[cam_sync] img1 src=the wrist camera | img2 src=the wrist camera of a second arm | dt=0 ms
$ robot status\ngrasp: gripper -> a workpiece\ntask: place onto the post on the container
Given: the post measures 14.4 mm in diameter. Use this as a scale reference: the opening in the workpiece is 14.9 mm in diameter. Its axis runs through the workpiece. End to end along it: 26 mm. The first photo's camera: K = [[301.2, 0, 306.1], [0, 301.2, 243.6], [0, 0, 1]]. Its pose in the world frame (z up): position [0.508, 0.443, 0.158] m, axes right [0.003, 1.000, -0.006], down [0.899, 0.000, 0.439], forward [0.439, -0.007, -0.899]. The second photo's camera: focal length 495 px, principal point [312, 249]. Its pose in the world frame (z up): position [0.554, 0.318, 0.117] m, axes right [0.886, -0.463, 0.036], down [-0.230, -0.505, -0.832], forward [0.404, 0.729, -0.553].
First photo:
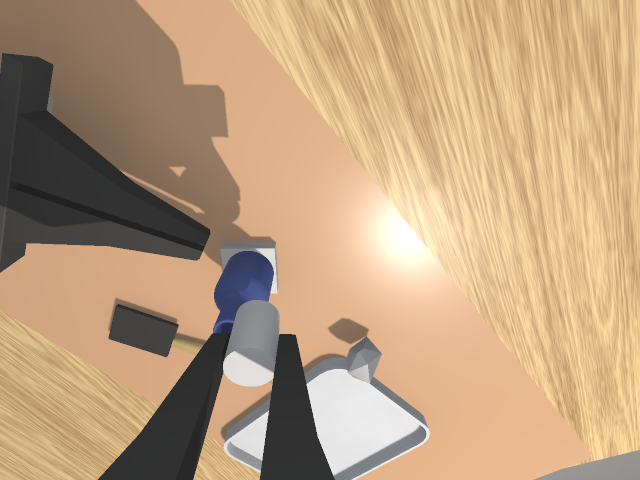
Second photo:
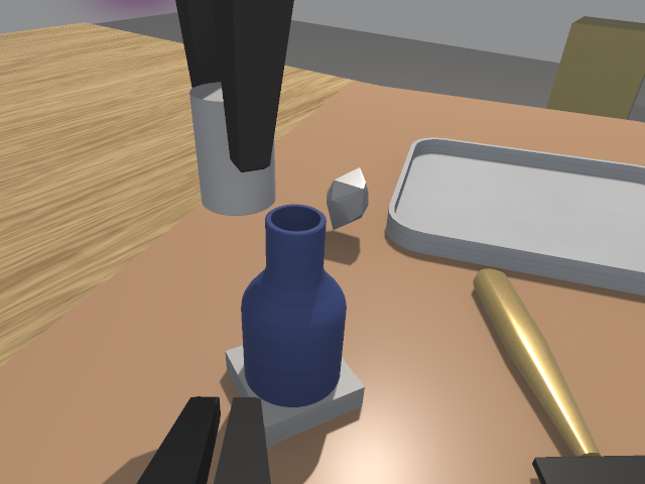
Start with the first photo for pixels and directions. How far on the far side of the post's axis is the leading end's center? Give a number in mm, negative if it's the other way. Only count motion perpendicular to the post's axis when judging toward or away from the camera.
-12.7
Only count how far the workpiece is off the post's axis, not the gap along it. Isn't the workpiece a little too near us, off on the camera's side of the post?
Yes
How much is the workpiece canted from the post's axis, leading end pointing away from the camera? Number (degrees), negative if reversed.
0.9
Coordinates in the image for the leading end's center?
[258, 317]
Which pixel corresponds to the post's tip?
[229, 333]
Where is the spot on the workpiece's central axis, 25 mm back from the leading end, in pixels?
[250, 365]
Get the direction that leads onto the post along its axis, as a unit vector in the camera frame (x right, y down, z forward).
[0.01, -0.44, 0.90]
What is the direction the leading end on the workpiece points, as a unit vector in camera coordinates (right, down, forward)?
[-0.04, -0.44, 0.90]
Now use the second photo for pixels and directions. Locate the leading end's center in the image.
[239, 199]
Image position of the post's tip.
[295, 218]
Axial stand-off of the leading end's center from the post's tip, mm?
0.5 mm
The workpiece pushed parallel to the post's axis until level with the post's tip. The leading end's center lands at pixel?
[239, 201]
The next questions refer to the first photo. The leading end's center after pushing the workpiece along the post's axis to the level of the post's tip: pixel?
[258, 316]
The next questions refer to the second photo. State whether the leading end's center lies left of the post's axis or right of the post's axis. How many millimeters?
Left, 13.5 mm
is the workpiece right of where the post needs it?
no
